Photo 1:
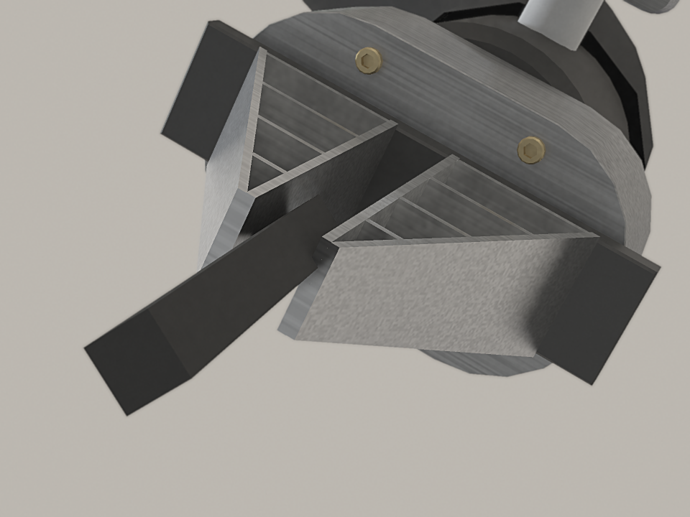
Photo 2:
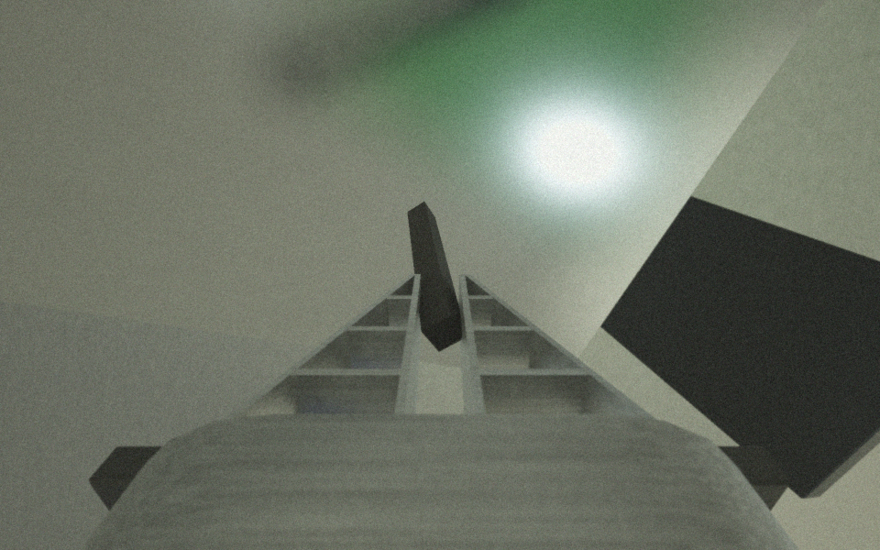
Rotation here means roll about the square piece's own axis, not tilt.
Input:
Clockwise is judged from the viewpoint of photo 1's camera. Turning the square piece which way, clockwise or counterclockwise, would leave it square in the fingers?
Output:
Counterclockwise

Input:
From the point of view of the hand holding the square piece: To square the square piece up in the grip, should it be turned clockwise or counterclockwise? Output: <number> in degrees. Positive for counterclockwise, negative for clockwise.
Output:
-31.1

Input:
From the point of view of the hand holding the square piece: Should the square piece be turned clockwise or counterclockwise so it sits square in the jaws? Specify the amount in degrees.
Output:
31.1° clockwise
